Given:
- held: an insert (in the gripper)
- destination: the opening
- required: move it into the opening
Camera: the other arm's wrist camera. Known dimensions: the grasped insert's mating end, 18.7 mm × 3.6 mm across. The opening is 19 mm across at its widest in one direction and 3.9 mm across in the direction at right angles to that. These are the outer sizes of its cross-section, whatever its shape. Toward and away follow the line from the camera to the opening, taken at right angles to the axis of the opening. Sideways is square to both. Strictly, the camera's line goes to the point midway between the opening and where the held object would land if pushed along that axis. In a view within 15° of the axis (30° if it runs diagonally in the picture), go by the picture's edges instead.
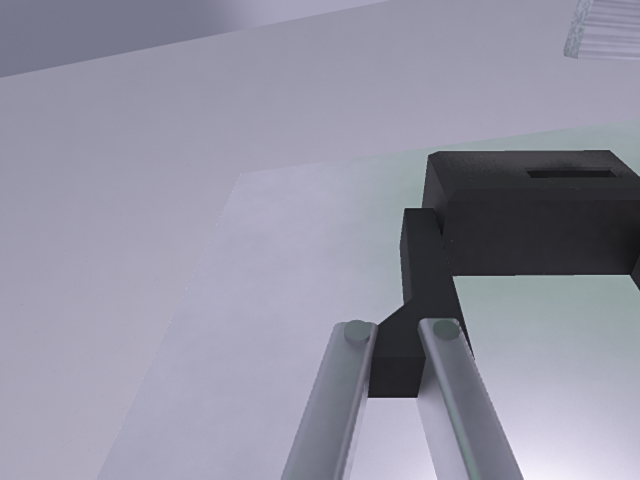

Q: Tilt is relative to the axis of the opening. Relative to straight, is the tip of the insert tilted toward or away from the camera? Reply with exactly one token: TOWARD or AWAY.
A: TOWARD
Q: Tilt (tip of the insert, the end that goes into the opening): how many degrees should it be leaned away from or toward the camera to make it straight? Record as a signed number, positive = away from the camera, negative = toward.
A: 9°
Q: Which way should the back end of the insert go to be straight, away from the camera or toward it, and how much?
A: Toward the camera, 9 degrees.
